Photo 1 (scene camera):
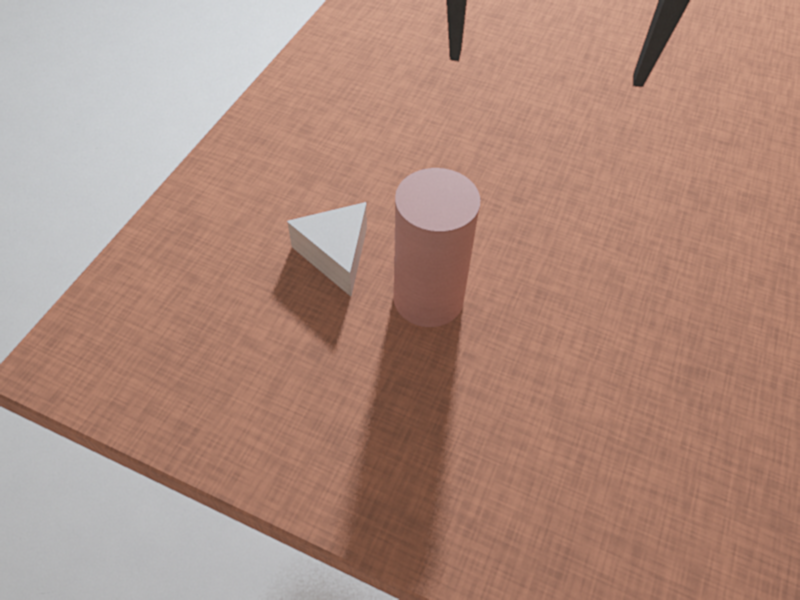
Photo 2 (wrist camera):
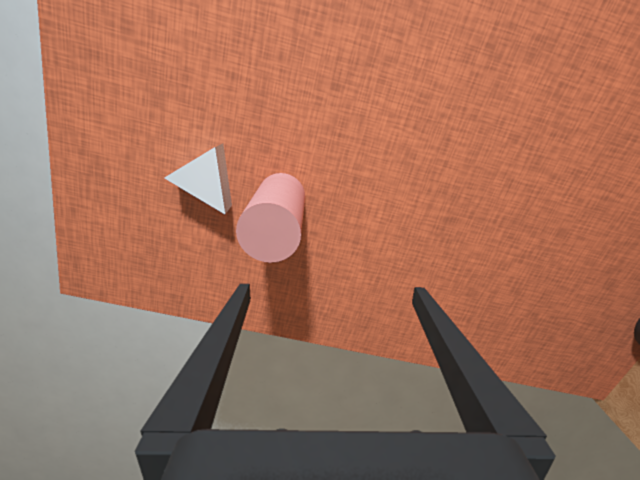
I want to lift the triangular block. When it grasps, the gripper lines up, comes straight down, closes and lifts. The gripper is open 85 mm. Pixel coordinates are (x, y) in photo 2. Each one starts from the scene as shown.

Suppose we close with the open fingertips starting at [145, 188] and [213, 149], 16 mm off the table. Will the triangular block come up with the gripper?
No

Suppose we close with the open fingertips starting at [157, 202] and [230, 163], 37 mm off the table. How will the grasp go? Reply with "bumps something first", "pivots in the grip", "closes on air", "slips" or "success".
closes on air
